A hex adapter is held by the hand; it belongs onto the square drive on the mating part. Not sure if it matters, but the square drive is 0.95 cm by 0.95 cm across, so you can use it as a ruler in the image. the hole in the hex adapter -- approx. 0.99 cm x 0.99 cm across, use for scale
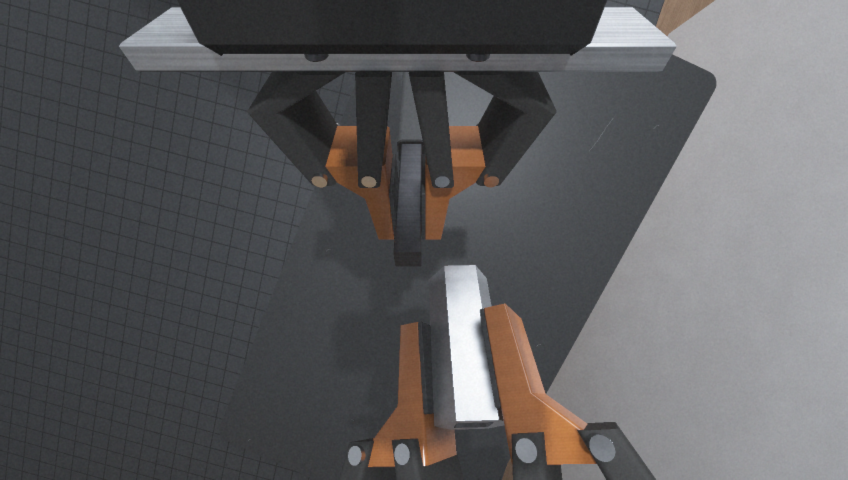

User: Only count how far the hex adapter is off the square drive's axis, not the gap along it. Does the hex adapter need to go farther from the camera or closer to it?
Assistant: Closer to the camera, by 7.2 mm.
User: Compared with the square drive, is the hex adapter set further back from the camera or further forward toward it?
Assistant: Further back
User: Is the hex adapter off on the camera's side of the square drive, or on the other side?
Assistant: the other side
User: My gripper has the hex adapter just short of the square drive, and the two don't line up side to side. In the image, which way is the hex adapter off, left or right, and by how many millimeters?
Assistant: Right, 17.4 mm
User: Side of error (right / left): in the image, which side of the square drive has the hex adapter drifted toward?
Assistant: Right
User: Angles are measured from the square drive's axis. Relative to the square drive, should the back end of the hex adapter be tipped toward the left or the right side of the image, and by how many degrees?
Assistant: Toward the left side, 2 degrees
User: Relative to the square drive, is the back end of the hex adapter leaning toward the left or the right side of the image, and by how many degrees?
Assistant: Toward the right side, 2 degrees
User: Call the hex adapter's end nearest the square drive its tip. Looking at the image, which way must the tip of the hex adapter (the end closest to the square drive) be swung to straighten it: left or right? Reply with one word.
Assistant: right
